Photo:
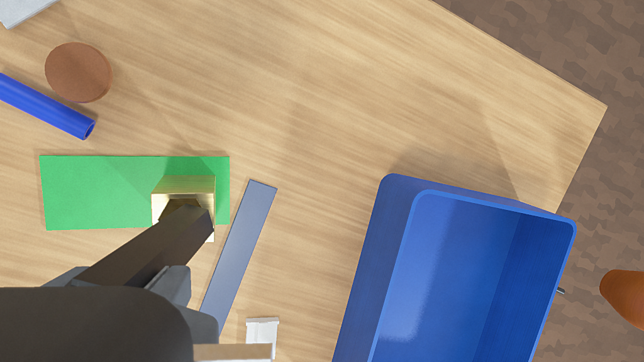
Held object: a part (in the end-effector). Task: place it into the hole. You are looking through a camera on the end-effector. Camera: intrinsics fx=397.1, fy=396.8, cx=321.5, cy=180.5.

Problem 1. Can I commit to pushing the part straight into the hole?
Not yet. Tilt the part's tail end 12° right, pivoting on its tip. Twist it 15° counterclockwise, as seen from its tail end. Shift the part 4.5 mm left and 1.1 mm to the near side. Then guide it straight in.
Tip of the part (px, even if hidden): (192, 224)
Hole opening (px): (183, 218)
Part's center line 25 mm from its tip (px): (176, 239)
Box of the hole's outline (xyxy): [159, 198, 206, 238]
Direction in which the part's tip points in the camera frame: [-0.05, -0.13, 0.99]
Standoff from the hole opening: 2.0 mm
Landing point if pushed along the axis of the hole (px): (193, 223)
